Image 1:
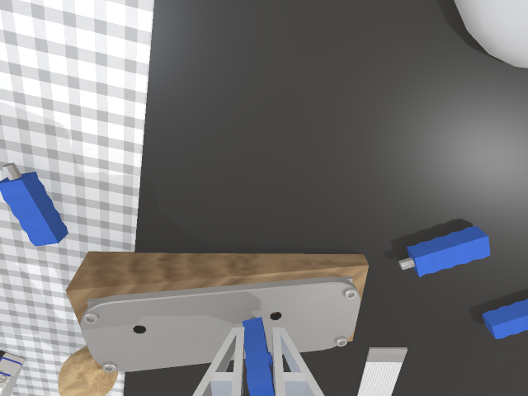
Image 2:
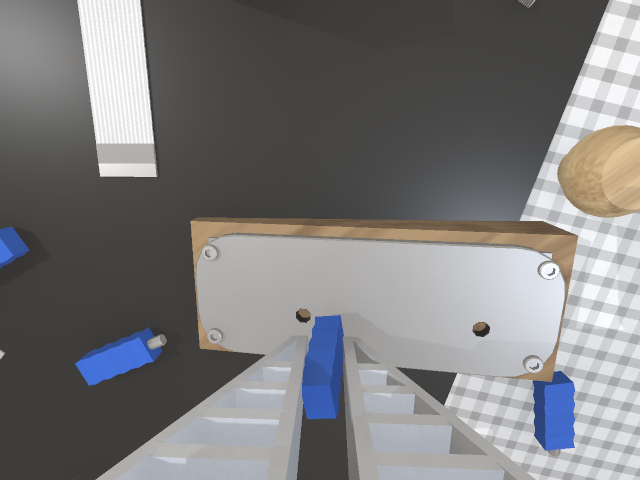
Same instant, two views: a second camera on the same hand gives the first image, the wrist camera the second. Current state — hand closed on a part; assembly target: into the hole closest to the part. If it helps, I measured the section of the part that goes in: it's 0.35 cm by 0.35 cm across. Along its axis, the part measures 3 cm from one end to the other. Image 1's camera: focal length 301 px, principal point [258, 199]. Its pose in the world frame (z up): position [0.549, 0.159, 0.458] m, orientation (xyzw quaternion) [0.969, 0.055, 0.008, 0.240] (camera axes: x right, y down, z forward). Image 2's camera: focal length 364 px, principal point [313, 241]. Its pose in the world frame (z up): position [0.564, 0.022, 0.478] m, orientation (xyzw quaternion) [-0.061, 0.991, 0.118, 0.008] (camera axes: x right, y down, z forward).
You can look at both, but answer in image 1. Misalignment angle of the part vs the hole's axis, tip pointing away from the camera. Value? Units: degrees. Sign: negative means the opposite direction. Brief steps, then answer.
If it were straight, the part would be seen about 50° from end-on
It's seen about 42° from end-on
Its tail end leans 50 - 42 = 8° closer to the camera, so its tip points farther from the camera
Answer: 8
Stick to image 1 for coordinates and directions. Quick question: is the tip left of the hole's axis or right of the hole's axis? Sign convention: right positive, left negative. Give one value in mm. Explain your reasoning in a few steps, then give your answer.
Tip at [253, 320], hole at [275, 316]
Gap along the axis ≈ 1.3 mm
Pushed straight in, it lands at [252, 317]
Its miss has a component of 23.0 px left
Scale that way ≈ 2.68 px/mm
Offset = 23.0 / 2.68 = 8.6 mm
Answer: -8.6
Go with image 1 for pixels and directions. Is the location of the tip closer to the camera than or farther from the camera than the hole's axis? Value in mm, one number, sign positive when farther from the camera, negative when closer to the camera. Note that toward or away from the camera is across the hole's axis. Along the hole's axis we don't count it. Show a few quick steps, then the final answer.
Image 1: tip at [253, 320], hole at [275, 316]
Image 2: tip at [332, 321], hole at [303, 315]
Let g be the gap along the axis, d the offset away from image 1's camera, and s the offset to the right in image 1
s ≈ -8.6 mm
In image 1 it looks -0.2 mm out along the axis: 0.77 g + 0.64 d + 0.03 s = -0.2
In image 2 it looks -1.9 mm out along the axis: 0.46 g - 0.78 d + 0.43 s = -1.9
Solving: g = 1.3 mm, d = -1.5 mm
Answer: -1.5
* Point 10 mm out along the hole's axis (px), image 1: [280, 339]
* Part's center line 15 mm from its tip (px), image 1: [257, 353]
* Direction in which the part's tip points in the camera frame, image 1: [-0.11, -0.33, 0.94]
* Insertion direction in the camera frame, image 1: [-0.12, -0.46, 0.88]
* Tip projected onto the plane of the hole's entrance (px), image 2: [332, 319]
